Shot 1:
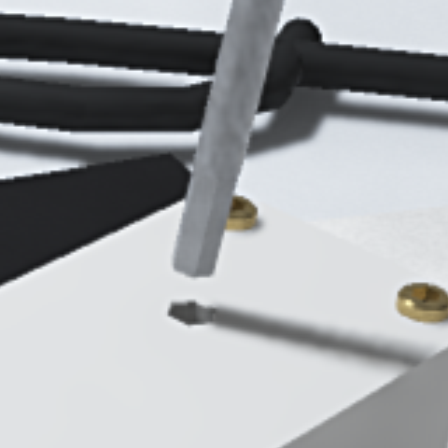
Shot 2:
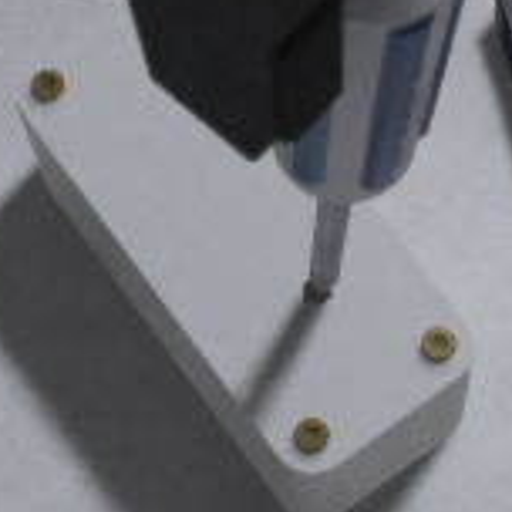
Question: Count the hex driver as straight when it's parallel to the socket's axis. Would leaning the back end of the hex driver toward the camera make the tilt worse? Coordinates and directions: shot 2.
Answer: Yes

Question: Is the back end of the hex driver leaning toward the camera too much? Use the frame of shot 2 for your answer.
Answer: Yes

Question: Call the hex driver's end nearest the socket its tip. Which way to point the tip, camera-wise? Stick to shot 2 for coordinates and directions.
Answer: Toward the camera.

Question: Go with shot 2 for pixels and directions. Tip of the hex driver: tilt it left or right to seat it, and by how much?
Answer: Right by 2°

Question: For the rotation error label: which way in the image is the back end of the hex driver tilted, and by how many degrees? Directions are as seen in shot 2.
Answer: Right, 2°

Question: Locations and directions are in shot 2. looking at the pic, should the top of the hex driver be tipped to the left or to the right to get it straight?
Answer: left

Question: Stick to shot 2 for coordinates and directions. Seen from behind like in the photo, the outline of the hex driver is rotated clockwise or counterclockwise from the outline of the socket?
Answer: counterclockwise

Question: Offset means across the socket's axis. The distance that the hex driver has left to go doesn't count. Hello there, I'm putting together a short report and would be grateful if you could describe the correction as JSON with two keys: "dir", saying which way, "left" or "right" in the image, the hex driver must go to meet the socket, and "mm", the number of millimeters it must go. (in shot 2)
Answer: {"dir": "left", "mm": 1}
